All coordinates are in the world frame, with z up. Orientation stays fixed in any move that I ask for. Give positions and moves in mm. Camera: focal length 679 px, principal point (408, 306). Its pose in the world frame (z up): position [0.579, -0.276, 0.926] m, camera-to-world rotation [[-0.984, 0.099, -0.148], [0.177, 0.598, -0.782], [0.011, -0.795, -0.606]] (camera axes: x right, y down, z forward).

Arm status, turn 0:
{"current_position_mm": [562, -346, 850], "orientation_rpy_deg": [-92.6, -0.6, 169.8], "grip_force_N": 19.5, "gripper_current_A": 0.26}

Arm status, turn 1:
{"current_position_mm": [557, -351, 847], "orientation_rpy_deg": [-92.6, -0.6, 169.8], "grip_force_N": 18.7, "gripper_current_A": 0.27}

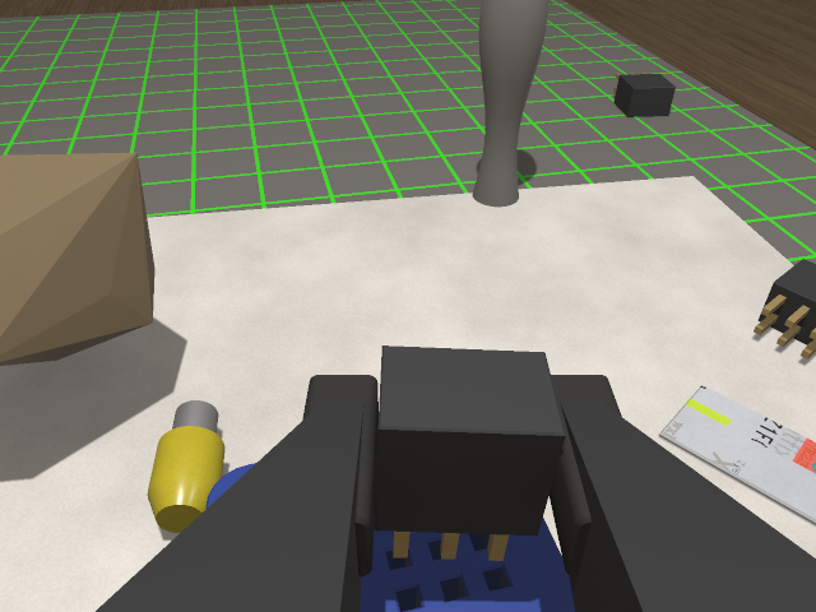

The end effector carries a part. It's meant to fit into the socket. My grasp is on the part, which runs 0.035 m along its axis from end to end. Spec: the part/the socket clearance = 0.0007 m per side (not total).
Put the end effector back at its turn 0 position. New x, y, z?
[562, -346, 850]
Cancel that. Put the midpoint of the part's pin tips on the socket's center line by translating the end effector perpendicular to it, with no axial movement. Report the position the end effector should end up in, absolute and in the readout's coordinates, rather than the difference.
[557, -350, 847]
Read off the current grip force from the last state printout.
18.7 N
